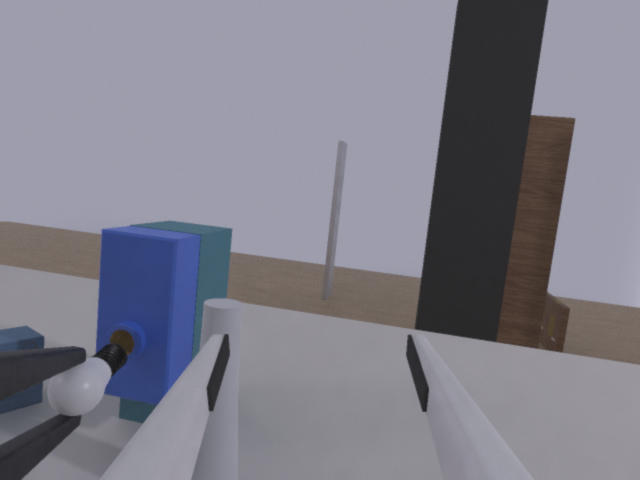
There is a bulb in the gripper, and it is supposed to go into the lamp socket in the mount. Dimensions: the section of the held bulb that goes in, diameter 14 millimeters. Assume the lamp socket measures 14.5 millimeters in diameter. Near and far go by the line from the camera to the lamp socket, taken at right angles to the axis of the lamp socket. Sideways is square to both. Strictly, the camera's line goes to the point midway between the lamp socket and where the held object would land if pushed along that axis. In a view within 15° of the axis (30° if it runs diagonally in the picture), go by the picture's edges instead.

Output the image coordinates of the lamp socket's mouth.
(122, 342)
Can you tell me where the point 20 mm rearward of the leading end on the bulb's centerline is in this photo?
(89, 377)
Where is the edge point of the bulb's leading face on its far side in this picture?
(106, 358)
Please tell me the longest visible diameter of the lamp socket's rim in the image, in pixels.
27
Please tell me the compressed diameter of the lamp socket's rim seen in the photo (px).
24
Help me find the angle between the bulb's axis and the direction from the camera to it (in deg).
47
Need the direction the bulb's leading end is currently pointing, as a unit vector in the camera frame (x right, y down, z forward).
[0.21, -0.31, 0.93]
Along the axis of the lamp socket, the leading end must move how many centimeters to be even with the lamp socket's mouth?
1.13 cm
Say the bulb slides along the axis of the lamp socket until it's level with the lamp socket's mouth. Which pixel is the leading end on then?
(129, 347)
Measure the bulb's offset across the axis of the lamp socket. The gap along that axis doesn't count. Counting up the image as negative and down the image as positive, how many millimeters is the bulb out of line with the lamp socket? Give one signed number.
+3.9 mm
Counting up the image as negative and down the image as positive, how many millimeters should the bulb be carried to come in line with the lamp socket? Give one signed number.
-3.9 mm
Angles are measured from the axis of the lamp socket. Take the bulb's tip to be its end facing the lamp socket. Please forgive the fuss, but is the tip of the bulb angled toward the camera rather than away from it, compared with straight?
Yes
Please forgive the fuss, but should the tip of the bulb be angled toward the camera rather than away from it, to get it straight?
No
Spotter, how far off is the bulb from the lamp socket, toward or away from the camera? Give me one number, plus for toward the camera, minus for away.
+2.5 mm
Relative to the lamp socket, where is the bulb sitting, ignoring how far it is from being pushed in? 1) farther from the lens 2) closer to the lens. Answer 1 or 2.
2
